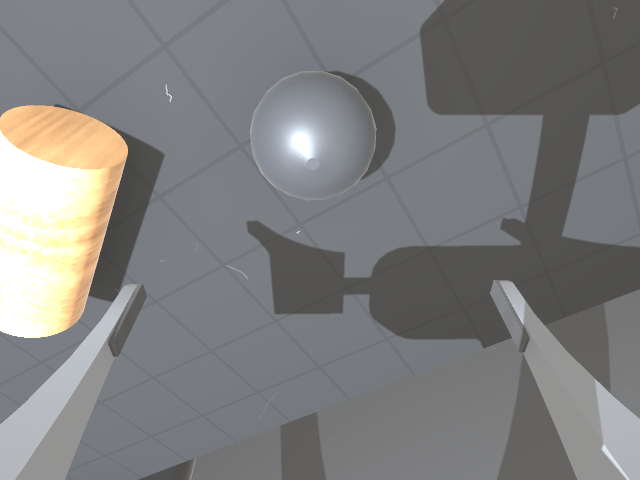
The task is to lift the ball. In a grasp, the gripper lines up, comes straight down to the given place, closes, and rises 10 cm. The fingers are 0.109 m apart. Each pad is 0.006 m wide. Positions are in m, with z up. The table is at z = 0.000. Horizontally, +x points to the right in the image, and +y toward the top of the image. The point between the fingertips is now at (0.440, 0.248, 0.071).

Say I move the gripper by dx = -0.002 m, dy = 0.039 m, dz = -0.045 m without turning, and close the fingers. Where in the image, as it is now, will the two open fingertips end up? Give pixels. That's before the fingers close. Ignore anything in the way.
(155, 119) and (467, 117)

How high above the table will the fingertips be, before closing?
0.027 m

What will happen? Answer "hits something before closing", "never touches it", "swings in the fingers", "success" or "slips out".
success

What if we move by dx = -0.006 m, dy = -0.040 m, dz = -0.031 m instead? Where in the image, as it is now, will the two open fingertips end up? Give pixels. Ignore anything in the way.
(176, 314) and (432, 311)

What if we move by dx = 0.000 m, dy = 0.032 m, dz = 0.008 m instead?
(106, 216) and (529, 212)

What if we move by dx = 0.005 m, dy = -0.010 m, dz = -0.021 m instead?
(184, 272) and (480, 269)

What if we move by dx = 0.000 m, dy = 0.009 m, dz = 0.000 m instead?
(138, 267) and (497, 264)

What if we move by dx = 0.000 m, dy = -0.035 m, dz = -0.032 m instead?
(189, 301) and (447, 298)

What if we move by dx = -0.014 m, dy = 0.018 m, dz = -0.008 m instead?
(93, 228) and (449, 224)

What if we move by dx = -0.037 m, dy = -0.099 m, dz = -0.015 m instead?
(125, 429) and (356, 426)
